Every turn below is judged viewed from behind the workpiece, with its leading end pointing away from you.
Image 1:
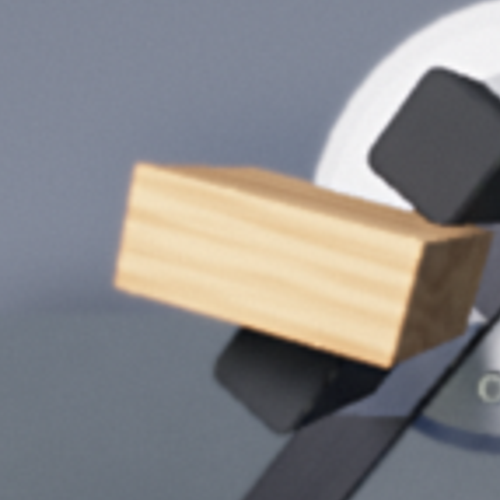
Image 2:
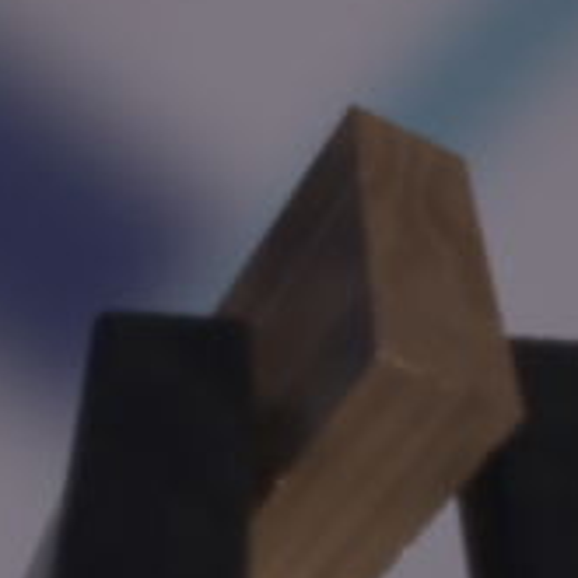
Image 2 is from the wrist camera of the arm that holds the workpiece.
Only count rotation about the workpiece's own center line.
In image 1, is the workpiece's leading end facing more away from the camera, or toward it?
toward
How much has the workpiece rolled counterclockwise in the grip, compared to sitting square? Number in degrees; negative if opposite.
-24
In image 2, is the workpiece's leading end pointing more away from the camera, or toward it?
away
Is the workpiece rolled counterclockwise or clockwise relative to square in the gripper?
clockwise
